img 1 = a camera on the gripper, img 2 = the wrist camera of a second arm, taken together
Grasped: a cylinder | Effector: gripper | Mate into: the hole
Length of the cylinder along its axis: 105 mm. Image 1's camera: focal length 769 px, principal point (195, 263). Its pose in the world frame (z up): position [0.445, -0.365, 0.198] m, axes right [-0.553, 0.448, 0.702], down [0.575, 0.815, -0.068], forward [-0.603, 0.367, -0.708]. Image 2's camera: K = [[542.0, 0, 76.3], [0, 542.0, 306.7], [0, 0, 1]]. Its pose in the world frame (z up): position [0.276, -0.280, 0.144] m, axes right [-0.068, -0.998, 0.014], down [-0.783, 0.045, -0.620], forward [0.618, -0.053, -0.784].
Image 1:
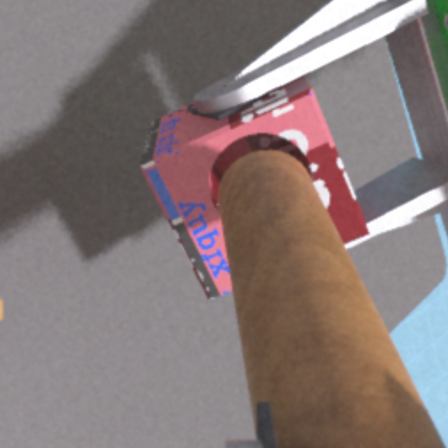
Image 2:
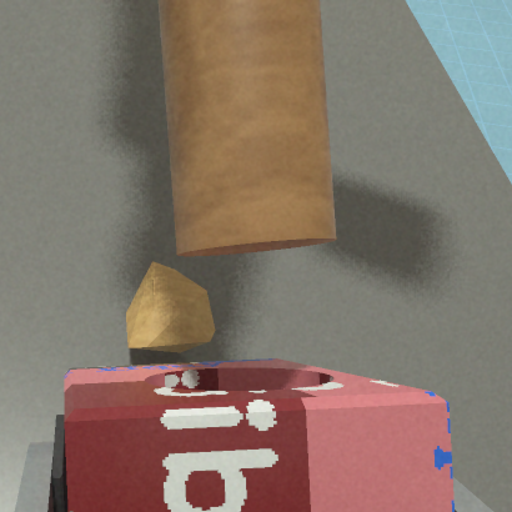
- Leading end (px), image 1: (265, 196)
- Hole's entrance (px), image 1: (260, 184)
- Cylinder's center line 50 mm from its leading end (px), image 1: (301, 306)
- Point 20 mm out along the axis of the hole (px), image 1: (267, 213)
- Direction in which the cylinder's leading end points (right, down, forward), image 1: [-0.03, -0.43, 0.90]
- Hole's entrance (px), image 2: (234, 377)
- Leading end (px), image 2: (253, 248)
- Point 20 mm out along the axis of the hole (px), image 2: (228, 234)
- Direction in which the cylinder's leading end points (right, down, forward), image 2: [0.08, 1.00, 0.02]
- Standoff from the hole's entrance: 17.8 mm
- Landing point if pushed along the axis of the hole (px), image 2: (259, 377)
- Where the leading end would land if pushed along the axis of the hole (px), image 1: (259, 171)
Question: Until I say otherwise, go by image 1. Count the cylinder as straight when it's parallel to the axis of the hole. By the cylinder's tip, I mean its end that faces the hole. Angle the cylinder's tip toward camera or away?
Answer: away
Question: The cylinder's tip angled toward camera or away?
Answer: toward
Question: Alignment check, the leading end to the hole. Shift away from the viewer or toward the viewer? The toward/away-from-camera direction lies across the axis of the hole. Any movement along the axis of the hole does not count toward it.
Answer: Away
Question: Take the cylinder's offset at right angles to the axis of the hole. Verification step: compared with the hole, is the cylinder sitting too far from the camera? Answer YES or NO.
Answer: NO
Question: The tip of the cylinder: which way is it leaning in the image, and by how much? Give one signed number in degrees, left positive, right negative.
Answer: 2°
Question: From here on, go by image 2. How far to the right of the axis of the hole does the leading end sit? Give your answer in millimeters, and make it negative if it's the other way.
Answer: +3.3
